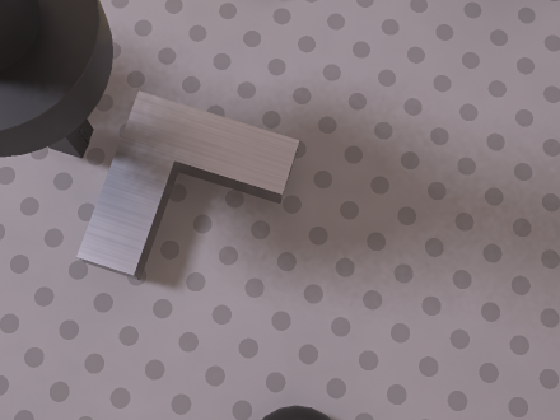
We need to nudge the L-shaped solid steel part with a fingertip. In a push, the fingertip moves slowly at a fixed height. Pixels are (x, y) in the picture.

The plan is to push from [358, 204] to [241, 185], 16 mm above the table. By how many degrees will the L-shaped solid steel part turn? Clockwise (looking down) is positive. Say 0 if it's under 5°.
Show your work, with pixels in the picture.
In the picture, it goes mostly left.
The center of mass is at [177, 174].
The push's line passes through the center of mass.
Pushing left, through the center of mass, slides it with almost no turn.
Answer: 0
